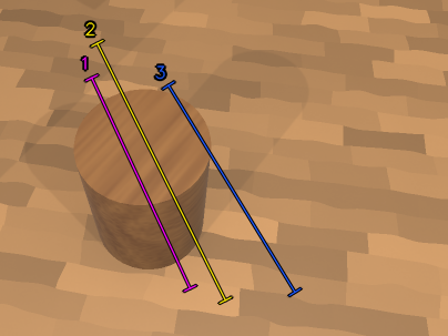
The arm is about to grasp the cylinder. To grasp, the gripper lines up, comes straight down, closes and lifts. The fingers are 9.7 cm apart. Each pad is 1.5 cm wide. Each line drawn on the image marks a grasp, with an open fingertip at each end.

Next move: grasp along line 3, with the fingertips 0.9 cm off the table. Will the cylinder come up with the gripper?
No
